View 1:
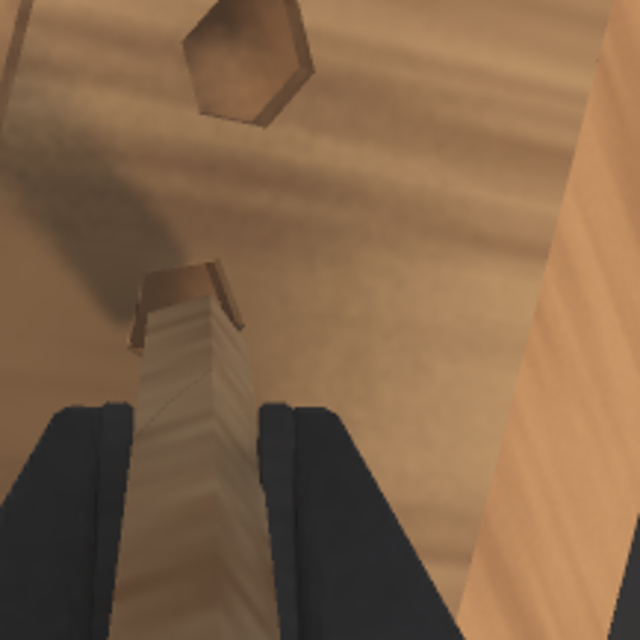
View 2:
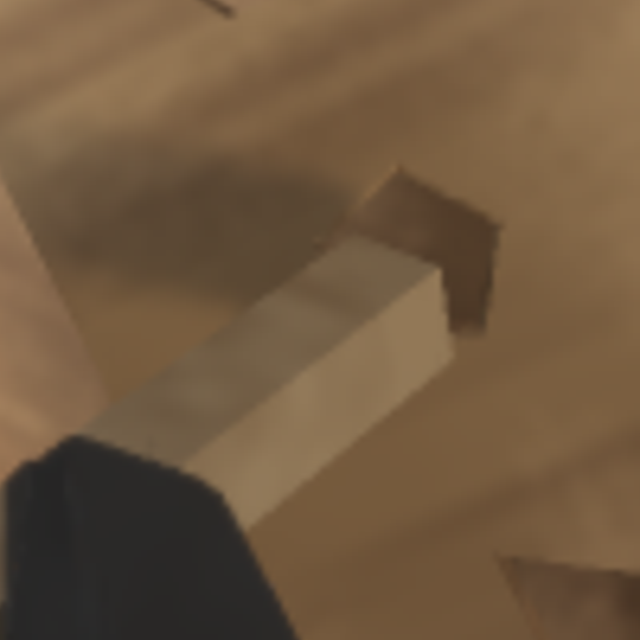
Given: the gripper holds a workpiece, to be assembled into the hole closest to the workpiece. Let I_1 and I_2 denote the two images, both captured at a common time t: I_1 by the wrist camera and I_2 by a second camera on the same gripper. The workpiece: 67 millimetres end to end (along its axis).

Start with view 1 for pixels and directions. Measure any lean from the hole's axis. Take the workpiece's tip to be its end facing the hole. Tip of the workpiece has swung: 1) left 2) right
2
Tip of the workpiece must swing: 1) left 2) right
1
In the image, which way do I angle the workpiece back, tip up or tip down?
Tip up
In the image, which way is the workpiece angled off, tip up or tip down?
Tip down
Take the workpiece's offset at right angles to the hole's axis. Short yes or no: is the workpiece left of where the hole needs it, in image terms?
Yes
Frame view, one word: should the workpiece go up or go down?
up
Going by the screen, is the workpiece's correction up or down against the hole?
The correction is up on the screen.
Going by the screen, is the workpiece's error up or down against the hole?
The error is down on the screen.
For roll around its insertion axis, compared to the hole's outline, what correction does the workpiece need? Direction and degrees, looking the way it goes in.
Clockwise 14°
